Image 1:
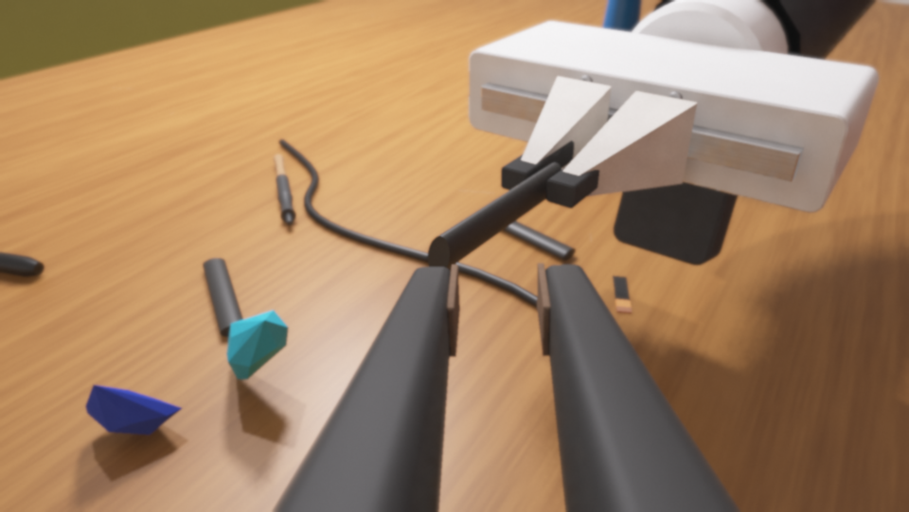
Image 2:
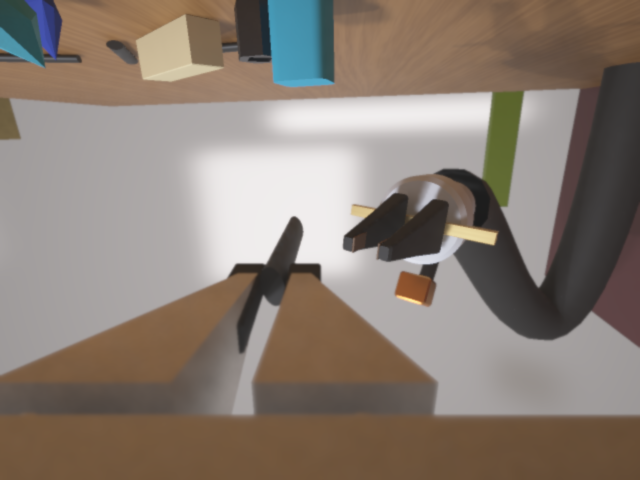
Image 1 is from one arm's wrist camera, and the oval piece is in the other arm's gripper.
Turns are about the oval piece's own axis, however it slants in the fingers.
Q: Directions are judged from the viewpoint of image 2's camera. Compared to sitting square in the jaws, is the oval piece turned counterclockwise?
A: yes
